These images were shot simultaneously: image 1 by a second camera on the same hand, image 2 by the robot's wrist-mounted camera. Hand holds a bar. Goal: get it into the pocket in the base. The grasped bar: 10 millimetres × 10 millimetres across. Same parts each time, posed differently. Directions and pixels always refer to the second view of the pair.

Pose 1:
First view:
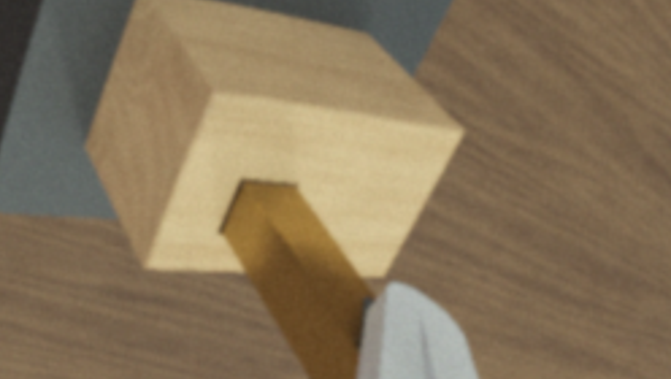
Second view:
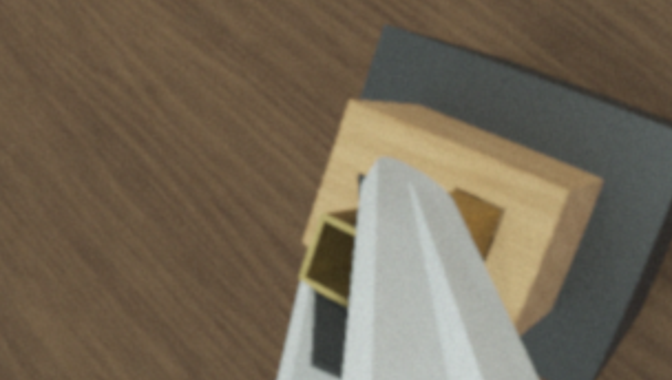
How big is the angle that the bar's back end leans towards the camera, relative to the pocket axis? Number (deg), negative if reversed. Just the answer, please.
0

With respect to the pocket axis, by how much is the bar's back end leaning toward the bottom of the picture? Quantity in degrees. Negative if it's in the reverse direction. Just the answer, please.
0

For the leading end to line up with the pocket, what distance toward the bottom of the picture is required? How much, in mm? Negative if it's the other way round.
0.1

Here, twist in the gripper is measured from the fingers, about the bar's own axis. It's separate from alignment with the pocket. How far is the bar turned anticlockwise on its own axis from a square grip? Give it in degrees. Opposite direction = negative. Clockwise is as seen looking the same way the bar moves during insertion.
14

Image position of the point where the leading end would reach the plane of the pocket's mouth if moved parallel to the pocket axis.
[469, 224]

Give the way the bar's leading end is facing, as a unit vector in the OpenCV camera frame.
[0.53, 0.01, 0.85]

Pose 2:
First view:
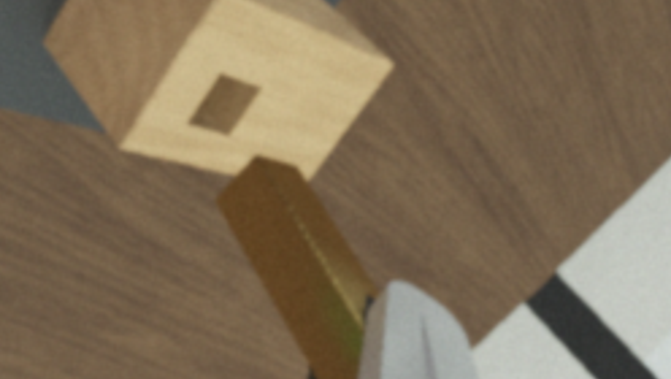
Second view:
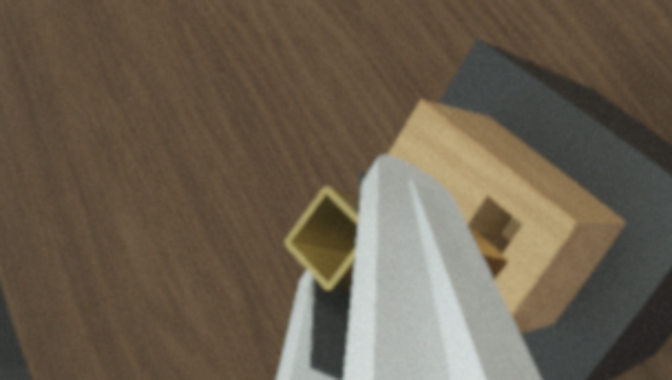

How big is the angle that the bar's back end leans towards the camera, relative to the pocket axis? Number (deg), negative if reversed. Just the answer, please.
5

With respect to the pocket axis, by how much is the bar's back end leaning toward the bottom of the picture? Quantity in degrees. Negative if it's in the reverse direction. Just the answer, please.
-6

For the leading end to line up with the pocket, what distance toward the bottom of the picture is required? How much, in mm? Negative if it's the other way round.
-6.8

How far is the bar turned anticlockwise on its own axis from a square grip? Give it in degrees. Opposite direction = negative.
0

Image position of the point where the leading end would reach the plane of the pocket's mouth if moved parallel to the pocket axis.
[527, 260]

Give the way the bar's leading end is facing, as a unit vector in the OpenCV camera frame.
[0.58, 0.23, 0.78]

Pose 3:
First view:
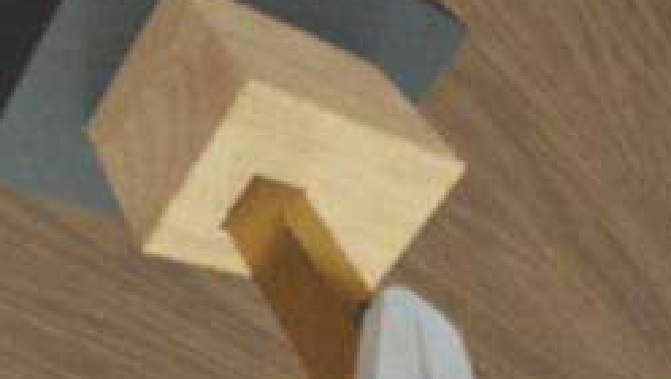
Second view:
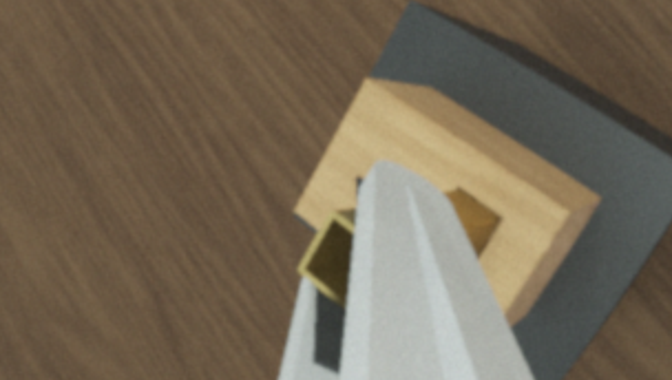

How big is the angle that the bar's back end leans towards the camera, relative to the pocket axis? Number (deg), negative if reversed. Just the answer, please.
0

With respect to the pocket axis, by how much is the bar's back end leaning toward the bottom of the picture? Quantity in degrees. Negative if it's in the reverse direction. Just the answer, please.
0

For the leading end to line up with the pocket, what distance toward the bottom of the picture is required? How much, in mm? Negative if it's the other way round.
0.1

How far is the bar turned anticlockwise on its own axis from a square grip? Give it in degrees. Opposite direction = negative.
3

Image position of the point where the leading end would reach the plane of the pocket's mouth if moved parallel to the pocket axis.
[465, 225]

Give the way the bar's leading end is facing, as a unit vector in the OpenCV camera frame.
[0.51, 0.02, 0.86]
